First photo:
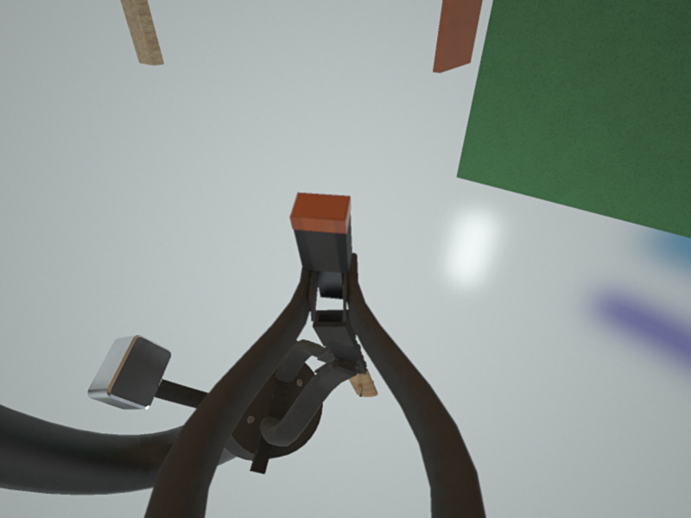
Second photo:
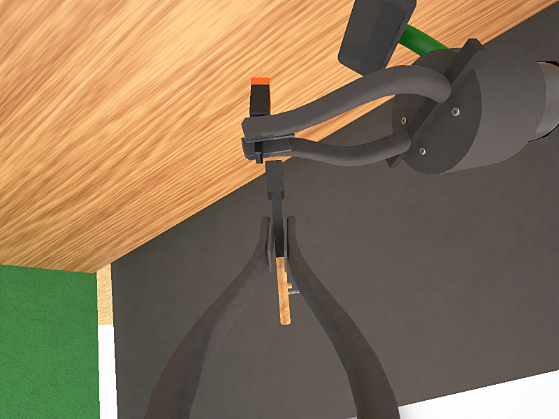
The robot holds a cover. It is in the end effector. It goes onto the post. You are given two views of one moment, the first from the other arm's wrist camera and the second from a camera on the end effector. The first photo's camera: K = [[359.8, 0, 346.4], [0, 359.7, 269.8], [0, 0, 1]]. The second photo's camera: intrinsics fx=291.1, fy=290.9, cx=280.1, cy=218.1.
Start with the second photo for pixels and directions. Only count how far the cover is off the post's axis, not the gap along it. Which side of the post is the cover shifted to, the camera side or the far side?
The camera side, 1 mm.

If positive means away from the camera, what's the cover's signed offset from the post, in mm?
-1 mm

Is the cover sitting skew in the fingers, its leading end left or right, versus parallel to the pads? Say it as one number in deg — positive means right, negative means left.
-4

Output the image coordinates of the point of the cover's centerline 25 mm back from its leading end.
(277, 212)

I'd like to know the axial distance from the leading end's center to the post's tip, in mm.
4

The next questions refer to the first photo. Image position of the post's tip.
(332, 296)

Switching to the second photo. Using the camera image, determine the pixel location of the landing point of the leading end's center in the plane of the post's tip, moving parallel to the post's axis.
(273, 159)

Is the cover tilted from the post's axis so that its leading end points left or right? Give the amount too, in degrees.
5° left

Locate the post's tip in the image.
(258, 159)

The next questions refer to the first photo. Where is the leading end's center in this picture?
(330, 317)

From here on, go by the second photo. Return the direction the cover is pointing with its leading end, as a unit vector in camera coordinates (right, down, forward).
[-0.08, -0.97, 0.22]

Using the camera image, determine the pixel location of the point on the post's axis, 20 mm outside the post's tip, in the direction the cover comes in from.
(257, 192)

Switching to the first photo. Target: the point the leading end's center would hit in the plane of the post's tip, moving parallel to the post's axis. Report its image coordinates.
(329, 312)

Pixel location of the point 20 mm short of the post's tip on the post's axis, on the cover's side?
(335, 318)

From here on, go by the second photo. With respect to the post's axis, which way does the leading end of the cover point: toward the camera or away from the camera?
Toward

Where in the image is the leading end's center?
(273, 165)

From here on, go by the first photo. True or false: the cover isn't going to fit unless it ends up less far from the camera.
False

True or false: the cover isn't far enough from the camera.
True

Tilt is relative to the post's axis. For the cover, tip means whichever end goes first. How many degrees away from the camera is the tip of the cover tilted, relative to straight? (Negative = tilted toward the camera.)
8°

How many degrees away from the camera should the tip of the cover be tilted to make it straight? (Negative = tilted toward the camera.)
-8°
